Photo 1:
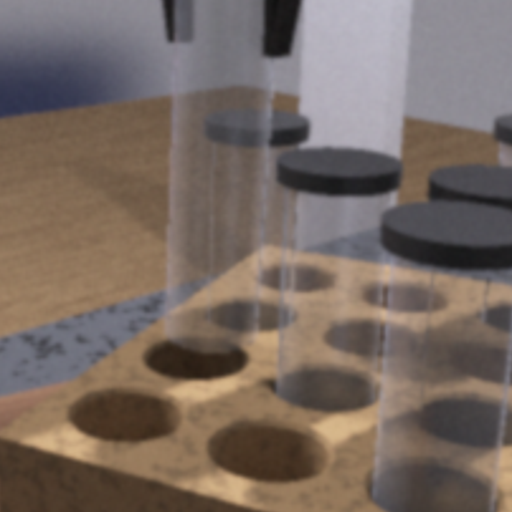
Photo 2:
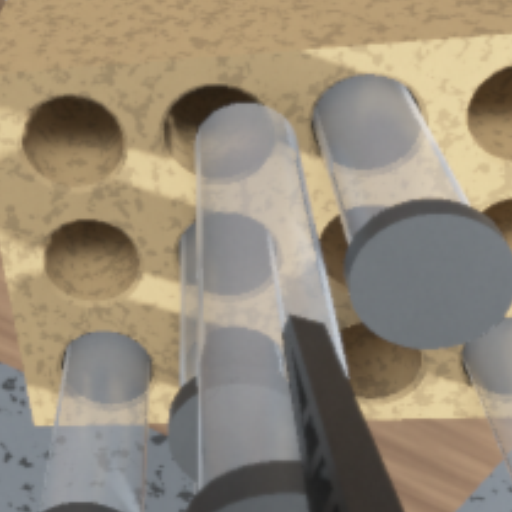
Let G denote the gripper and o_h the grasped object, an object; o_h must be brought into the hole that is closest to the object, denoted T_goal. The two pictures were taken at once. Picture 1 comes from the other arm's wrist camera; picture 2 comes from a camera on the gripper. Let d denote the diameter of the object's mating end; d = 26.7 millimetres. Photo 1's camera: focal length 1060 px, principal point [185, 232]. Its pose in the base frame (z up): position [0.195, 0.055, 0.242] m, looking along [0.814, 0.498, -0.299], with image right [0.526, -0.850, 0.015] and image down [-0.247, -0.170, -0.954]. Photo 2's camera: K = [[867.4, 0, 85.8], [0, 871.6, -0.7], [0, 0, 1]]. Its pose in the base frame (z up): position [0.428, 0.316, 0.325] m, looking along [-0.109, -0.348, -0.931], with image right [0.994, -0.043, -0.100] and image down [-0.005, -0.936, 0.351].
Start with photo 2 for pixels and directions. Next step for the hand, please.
Move the object 7.5 mm to the left and 1.4 mm nearer to the camera. Then push it straight in.

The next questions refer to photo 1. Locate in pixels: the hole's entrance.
[195, 357]

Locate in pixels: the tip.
[211, 335]

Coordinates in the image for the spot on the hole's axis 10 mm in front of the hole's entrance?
[196, 325]

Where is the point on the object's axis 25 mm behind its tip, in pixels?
[214, 256]

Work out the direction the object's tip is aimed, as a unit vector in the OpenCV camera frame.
[-0.04, 0.95, 0.32]

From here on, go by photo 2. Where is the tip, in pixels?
[245, 145]

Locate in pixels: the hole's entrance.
[216, 135]

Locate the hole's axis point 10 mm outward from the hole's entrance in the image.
[217, 154]

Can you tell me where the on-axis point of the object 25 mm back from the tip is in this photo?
[252, 201]

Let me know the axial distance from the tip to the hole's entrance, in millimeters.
4.3

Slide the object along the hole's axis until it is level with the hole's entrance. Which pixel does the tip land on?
[244, 137]

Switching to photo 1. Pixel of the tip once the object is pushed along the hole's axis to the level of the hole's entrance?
[210, 349]

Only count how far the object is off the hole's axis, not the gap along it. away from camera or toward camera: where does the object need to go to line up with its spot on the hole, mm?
toward camera, 6.3 mm

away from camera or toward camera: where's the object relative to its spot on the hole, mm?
away from camera, 6.3 mm

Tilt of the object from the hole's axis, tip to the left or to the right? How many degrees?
1° left
